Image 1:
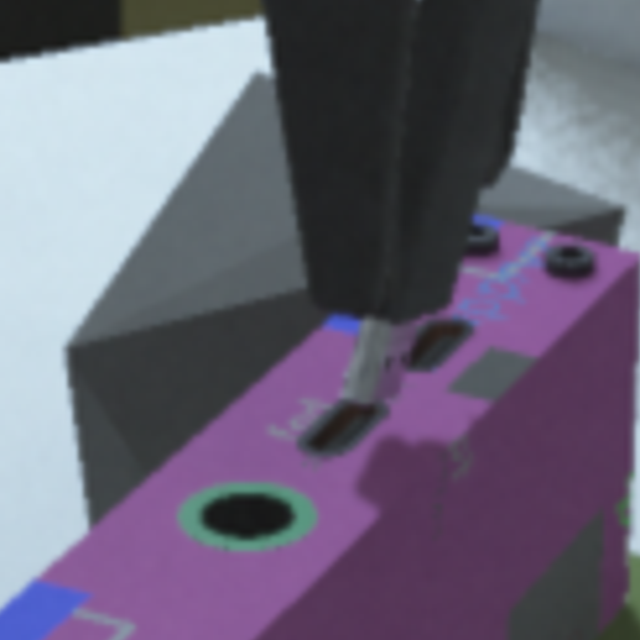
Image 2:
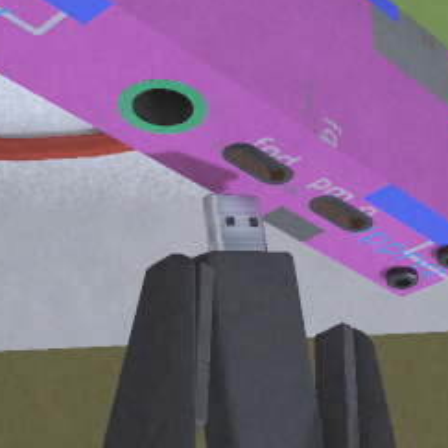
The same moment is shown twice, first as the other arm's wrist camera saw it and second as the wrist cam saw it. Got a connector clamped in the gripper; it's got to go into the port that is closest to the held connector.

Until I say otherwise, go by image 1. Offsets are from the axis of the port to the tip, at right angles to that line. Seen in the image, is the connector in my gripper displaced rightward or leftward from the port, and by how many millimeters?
Rightward, 2 mm

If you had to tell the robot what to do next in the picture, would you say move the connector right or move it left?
I'd say move it left.

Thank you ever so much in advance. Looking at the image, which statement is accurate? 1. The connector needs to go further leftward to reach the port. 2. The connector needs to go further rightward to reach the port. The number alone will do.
1

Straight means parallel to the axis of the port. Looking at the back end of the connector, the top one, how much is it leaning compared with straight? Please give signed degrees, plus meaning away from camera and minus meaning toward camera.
+15.9°

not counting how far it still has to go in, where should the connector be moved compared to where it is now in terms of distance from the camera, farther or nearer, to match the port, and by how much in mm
farther, 3 mm

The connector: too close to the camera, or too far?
Too close

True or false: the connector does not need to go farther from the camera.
False

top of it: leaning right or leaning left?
right

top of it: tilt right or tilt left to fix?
left
